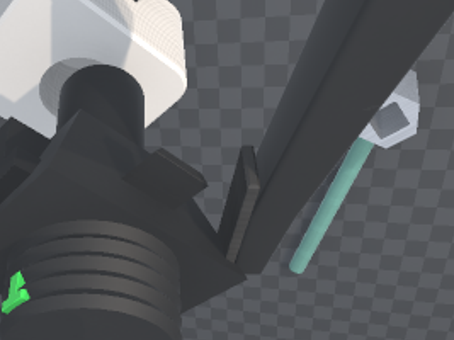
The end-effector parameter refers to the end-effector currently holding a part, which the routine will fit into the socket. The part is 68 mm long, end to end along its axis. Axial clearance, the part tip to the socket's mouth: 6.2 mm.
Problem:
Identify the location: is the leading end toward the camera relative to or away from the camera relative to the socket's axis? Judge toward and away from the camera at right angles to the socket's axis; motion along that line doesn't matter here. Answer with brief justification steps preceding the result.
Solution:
Leading end at x=102, y=98, socket at x=80, y=92
Gap along the axis ≈ 6.2 mm
Pushed straight in, it lands at x=102, y=81
Its miss has a component of 12.6 px toward the camera
Scale that way ≈ 3.21 px/mm
Offset = 12.6 / 3.21 = 3.9 mm
Answer: toward

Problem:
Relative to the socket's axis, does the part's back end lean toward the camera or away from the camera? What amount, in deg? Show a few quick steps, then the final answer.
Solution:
Leading end at x=102, y=98
50 mm back along its center line: x=93, y=270
If it were straight, that would be at x=100, y=273
The difference has a component of 3.4 px toward the camera
At about 2.7 px/mm, that's 3.4 / 2.7 = 1.3 mm
Its back end leans asin(1.3 / 50) = 1° that way, so its leading end points away from the camera
Answer: 1 degree toward

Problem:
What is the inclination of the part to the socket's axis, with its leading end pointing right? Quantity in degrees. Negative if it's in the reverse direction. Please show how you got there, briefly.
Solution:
Leading end at x=102, y=98
50 mm back along its center line: x=93, y=270
If it were straight, that would be at x=100, y=273
The difference has a component of 6.6 px left
At about 5.03 px/mm, that's 6.6 / 5.03 = 1.3 mm
Its back end leans asin(1.3 / 50) = 1° that way, so its leading end points right
Answer: 1

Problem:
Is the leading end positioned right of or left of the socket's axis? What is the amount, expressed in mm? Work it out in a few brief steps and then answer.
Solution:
Leading end at x=102, y=98, socket at x=80, y=92
Gap along the axis ≈ 6.2 mm
Pushed straight in, it lands at x=102, y=81
Its miss has a component of 21.3 px right
Scale that way ≈ 4.01 px/mm
Offset = 21.3 / 4.01 = 5.3 mm
Answer: 5.3 mm right
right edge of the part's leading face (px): x=142, y=100
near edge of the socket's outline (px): x=81, y=57
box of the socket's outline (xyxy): [38, 57, 122, 124]
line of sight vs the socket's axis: 41 degrees
